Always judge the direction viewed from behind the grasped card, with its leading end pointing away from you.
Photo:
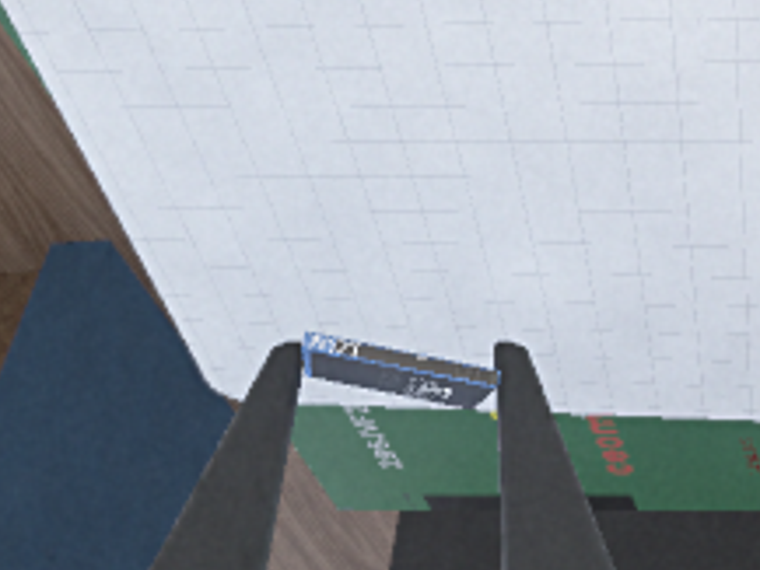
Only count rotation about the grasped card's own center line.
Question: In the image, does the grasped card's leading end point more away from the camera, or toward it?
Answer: away
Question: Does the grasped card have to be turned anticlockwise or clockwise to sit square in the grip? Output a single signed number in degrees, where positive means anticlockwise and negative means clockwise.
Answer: +10.8
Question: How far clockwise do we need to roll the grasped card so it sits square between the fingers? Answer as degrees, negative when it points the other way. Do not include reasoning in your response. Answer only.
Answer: -10.8
